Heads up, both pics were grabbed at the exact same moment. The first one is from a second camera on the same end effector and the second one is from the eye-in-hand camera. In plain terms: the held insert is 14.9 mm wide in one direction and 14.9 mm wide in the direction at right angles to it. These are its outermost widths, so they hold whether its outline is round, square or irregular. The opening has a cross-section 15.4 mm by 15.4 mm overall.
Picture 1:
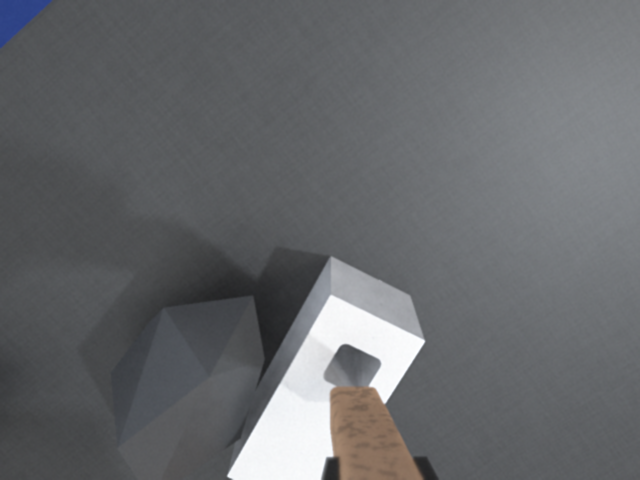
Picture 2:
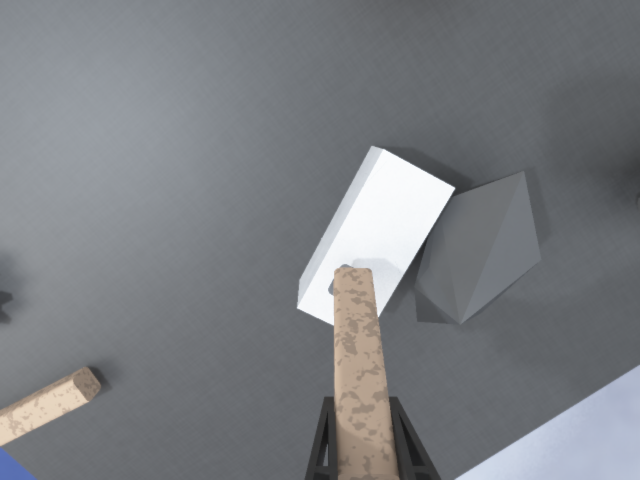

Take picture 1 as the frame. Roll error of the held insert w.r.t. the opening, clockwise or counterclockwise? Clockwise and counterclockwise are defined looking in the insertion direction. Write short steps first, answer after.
Across its tip, its midline runs from (329, 411) to (378, 411)
Matched to the opening, that would run from (332, 399) to (375, 422)
So it's rolled about 28° counterclockwise
=> Counterclockwise
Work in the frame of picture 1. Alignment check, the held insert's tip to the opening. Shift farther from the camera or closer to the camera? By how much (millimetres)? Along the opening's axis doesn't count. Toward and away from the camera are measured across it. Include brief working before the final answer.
Picture 1: tip at (354, 411), opening at (352, 369)
Picture 2: tip at (352, 282), opening at (349, 284)
Let g be the gap along the axis, d the offset away from picture 1's camera, and s the offset to the right in picture 1
s ≈ -0.3 mm
In picture 1 it looks 12.2 mm out along the axis: 0.5 g + 0.87 d = 12.2
In picture 2 it looks -0.6 mm out along the axis: 0.35 g - 0.92 d - 0.15 s = -0.6
Solving: g = 13.9 mm, d = 6.0 mm
=> 6.0 mm closer
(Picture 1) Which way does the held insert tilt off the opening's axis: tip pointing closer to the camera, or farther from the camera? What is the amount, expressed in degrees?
19° farther
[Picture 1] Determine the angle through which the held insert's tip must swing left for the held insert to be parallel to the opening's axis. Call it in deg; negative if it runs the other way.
-3
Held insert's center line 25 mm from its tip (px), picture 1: (361, 435)
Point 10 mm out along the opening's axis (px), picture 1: (353, 386)
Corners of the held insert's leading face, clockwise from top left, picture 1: (329, 386), (378, 386), (378, 435), (329, 436)
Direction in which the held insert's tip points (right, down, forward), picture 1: [-0.02, 0.02, 1.00]
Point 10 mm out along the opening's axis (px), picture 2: (351, 293)
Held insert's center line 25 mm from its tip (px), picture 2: (355, 328)
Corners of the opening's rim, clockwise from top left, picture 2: (342, 261), (374, 277), (356, 307), (325, 292)
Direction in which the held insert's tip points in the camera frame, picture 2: [0.02, -0.55, 0.84]
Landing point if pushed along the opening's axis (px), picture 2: (349, 271)
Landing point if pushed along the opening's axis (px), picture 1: (352, 386)
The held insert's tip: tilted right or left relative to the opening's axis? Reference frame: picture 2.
Right
